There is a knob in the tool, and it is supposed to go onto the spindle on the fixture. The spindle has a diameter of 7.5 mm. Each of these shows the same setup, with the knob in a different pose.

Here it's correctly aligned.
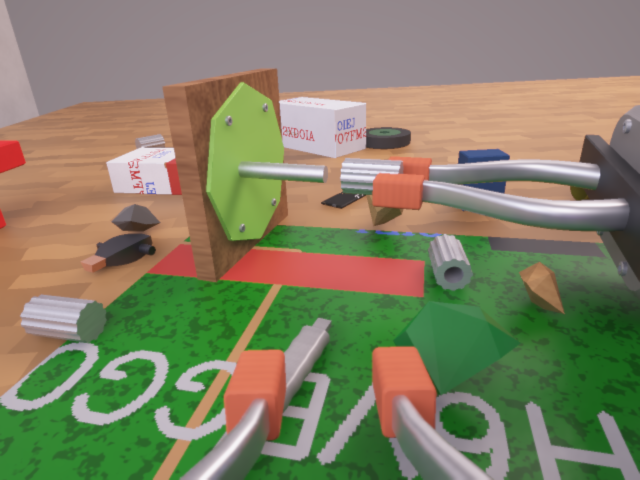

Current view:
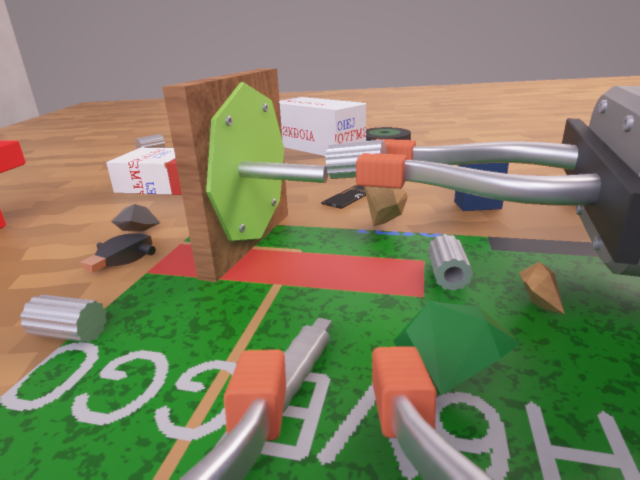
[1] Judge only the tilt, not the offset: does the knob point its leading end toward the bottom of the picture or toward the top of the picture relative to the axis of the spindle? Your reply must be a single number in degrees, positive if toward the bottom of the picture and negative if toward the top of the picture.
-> +7

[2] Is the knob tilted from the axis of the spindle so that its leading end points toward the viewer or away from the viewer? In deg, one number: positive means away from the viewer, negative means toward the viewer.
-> +2

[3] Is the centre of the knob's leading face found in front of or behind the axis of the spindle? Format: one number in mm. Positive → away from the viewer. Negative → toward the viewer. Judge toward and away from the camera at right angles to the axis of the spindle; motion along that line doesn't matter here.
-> +3.8
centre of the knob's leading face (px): (331, 162)
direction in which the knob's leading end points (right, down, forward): [-0.94, 0.01, 0.35]

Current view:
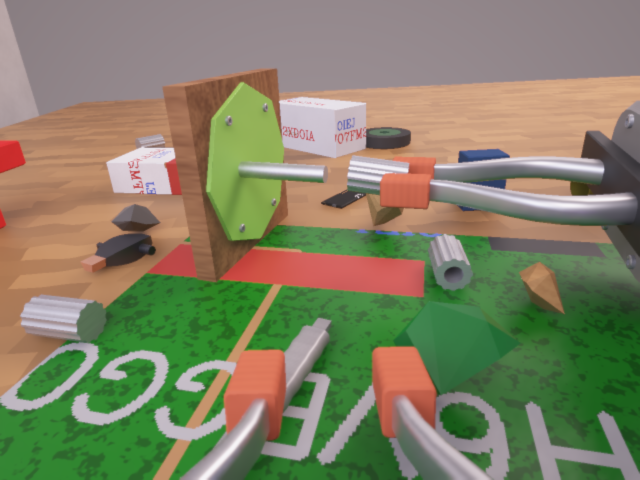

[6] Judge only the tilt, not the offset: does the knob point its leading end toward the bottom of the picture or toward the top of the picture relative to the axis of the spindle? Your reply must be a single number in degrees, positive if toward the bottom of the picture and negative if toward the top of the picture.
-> -5

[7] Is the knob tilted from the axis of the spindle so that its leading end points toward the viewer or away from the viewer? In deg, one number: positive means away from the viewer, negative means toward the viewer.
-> -7

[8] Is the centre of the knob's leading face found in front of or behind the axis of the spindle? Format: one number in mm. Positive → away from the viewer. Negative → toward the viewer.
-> -1.0
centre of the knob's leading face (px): (350, 173)
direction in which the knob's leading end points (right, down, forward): [-0.97, -0.17, 0.18]

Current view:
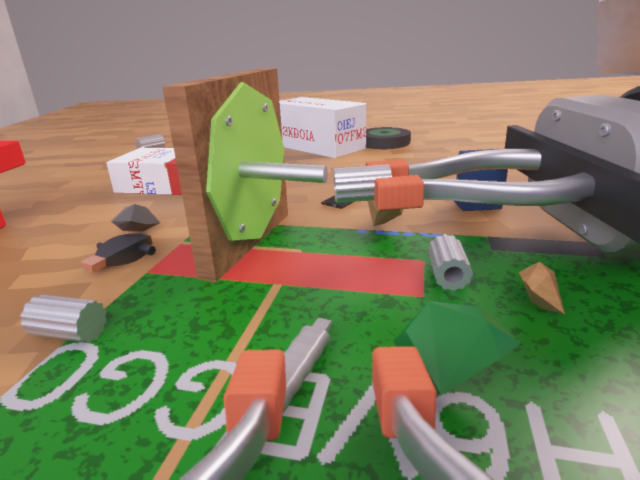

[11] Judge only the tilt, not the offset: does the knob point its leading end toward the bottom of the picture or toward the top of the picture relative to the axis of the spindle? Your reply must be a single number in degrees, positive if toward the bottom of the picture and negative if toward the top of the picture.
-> +8

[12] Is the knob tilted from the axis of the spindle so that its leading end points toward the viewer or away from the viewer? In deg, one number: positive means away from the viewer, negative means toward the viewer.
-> -20

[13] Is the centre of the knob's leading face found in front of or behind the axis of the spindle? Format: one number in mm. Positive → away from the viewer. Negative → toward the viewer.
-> +0.2
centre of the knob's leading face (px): (335, 185)
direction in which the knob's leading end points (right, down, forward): [-1.00, 0.08, -0.02]

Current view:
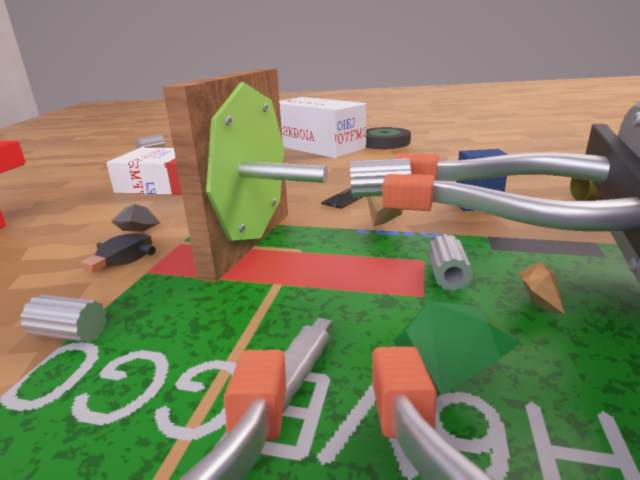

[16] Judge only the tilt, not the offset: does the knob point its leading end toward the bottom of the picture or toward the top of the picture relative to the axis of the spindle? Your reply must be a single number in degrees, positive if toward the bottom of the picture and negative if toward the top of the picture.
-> +6

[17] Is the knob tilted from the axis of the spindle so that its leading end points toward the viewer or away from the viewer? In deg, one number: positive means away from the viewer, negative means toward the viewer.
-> -14

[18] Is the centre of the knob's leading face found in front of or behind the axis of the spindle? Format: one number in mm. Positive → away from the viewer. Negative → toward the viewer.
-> -4.9
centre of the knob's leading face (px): (351, 179)
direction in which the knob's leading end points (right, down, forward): [-1.00, 0.04, 0.09]

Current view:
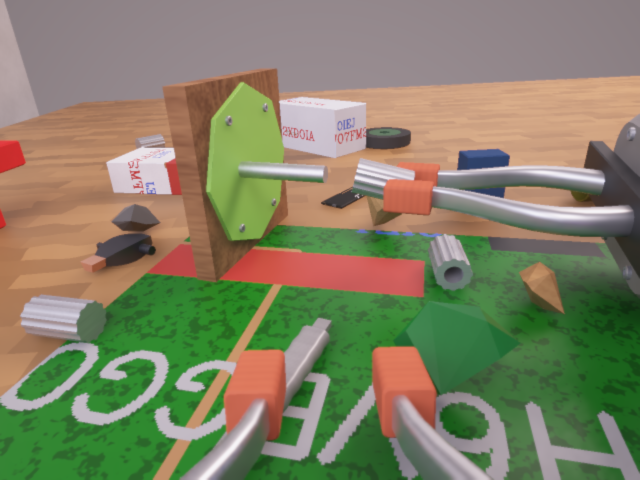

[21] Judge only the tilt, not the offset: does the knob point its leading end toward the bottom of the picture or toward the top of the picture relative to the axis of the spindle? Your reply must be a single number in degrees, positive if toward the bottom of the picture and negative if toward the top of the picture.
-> -10

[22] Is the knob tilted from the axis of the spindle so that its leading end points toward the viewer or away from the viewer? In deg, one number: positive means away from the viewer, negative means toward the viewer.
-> -14

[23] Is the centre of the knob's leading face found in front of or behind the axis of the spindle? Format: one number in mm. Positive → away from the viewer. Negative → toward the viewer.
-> +1.3
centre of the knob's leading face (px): (355, 175)
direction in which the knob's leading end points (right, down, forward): [-0.97, -0.24, 0.04]

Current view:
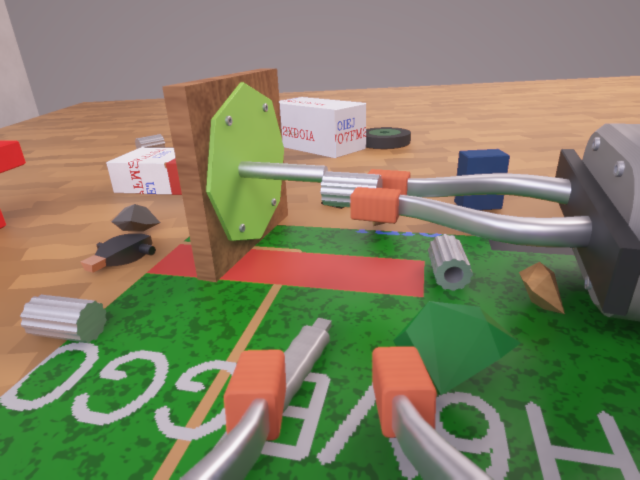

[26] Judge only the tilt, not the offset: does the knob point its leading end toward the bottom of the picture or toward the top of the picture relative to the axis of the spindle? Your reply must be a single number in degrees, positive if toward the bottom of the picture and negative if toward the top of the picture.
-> 0

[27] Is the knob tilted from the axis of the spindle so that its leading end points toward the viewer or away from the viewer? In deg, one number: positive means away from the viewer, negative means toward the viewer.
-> 0

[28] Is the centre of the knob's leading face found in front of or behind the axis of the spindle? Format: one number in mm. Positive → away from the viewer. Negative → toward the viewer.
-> +1.8
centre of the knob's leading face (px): (326, 188)
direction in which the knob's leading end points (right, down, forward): [-0.95, -0.10, 0.31]

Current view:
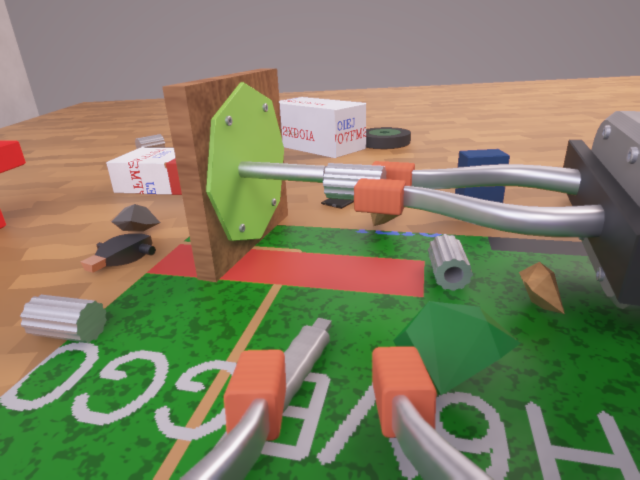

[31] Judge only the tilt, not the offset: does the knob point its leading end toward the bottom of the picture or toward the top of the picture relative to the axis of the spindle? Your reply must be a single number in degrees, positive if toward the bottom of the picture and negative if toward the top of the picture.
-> 0

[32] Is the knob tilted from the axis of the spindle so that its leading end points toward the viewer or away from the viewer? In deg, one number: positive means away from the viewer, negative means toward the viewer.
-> 0

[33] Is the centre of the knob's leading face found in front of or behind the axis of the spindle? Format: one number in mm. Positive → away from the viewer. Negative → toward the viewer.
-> -1.7
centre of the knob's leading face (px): (328, 180)
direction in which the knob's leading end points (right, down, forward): [-0.95, -0.10, 0.31]
